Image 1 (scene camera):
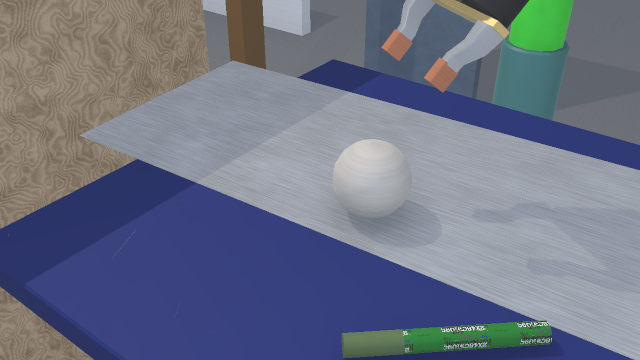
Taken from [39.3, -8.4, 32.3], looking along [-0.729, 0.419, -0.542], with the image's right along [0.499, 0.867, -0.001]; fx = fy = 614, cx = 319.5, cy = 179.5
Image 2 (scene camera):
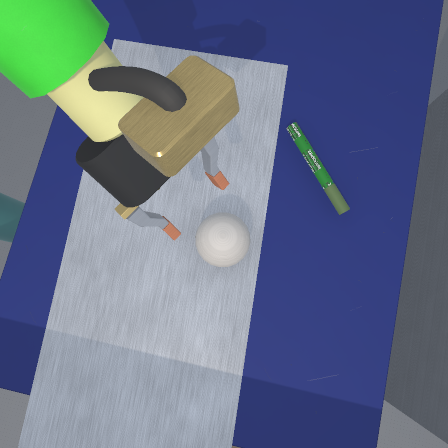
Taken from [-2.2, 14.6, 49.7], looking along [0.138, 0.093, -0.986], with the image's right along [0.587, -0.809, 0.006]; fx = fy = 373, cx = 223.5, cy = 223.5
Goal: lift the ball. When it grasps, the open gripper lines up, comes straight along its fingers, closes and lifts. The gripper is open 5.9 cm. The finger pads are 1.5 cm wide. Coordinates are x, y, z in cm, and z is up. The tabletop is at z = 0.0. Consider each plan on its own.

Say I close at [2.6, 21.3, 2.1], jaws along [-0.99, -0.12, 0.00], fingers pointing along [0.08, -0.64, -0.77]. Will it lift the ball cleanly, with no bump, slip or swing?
No.

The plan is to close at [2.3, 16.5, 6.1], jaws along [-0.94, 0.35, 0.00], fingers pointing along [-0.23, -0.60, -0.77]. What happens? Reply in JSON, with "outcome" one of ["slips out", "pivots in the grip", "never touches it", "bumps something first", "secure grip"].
{"outcome": "slips out"}
